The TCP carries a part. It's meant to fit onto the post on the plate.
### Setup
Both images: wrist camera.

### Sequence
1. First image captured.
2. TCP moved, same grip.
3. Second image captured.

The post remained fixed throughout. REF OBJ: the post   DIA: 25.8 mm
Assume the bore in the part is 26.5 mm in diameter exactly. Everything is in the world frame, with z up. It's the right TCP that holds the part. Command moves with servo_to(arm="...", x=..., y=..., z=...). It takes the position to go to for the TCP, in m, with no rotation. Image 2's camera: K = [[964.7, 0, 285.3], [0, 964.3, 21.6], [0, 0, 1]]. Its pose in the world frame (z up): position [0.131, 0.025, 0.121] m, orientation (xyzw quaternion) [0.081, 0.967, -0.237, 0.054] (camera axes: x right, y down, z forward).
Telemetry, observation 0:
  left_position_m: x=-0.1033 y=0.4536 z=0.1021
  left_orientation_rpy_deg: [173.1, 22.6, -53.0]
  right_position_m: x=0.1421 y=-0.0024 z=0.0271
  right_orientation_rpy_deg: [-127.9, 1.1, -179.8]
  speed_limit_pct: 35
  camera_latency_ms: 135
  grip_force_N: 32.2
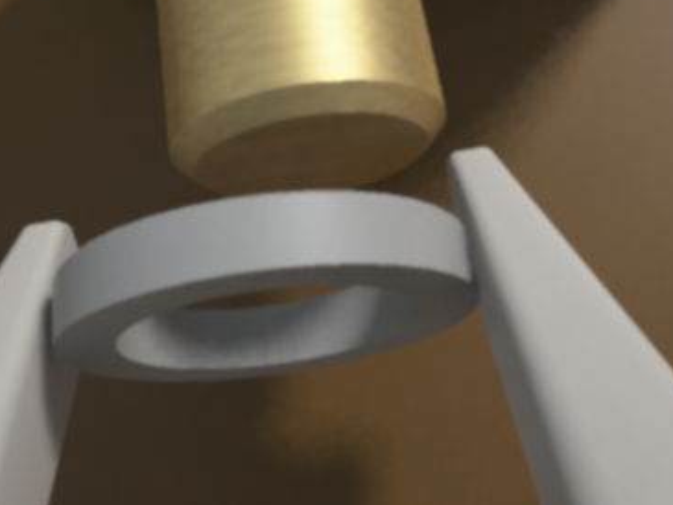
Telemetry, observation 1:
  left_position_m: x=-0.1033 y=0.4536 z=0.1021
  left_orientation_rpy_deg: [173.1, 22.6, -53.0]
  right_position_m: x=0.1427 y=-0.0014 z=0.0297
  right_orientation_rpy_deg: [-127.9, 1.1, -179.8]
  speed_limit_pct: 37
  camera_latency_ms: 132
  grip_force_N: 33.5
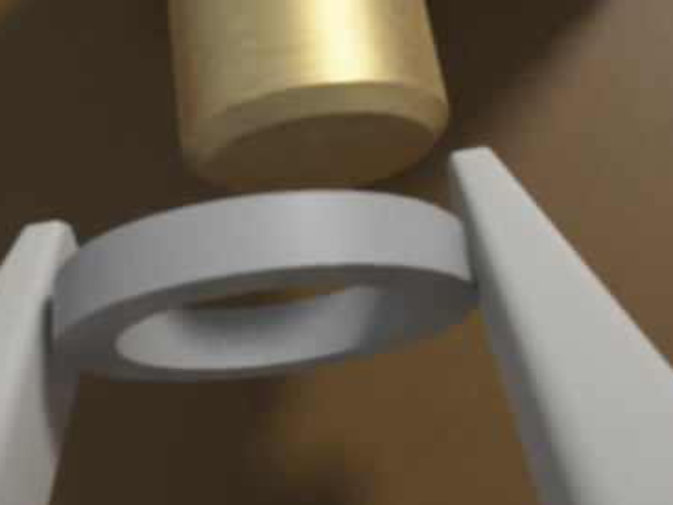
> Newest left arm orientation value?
[173.1, 22.6, -53.0]
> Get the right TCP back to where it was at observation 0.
servo_to(arm="right", x=0.1421, y=-0.0024, z=0.0271)
